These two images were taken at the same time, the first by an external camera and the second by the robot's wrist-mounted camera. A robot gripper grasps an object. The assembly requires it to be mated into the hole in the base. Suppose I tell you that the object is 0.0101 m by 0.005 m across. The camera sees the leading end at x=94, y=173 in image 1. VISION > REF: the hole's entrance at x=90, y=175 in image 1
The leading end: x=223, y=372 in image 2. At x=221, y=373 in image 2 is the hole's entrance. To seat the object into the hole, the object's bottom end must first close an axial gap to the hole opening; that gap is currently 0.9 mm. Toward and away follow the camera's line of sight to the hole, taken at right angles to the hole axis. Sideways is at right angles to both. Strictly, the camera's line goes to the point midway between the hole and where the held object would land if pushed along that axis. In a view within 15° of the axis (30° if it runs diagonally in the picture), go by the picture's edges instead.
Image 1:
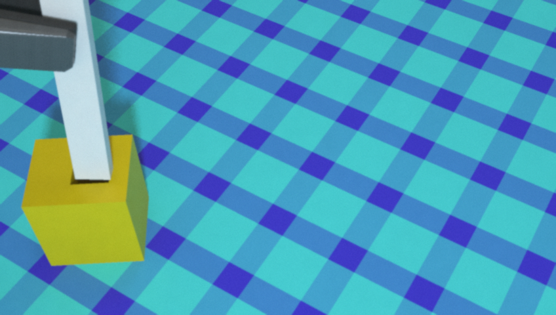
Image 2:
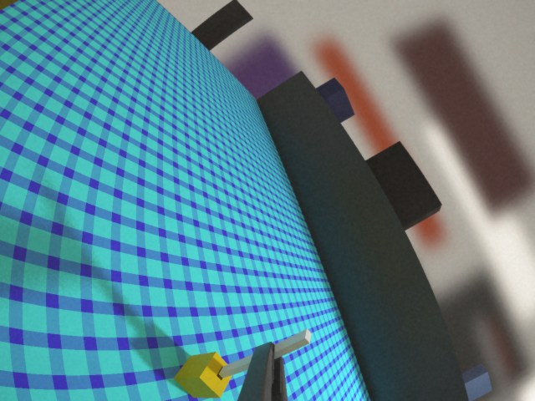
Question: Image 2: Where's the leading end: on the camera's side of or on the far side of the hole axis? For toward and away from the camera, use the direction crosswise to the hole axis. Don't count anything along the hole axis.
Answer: Far side
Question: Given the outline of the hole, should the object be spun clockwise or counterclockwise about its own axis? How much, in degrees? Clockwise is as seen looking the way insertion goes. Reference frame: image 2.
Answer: 2° counterclockwise
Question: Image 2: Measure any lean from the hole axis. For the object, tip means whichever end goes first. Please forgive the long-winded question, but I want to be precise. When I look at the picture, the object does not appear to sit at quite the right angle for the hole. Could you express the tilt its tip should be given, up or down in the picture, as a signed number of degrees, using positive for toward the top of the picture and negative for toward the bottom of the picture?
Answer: +9°
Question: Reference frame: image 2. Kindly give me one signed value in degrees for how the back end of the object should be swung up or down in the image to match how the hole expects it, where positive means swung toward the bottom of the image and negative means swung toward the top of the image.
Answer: +9°
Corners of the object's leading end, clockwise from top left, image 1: x=78, y=167, x=113, y=168, x=110, y=179, x=75, y=178
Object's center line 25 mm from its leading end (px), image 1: x=82, y=105
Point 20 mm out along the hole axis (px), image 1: x=74, y=130
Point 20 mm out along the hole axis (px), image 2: x=241, y=370
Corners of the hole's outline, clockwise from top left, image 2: x=222, y=366, x=226, y=370, x=221, y=380, x=216, y=375
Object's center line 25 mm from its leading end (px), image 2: x=245, y=364
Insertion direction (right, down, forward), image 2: [-0.82, 0.47, 0.31]
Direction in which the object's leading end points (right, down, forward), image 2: [-0.75, 0.61, 0.25]
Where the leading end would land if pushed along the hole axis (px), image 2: x=222, y=372
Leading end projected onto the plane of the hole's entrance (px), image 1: x=95, y=175
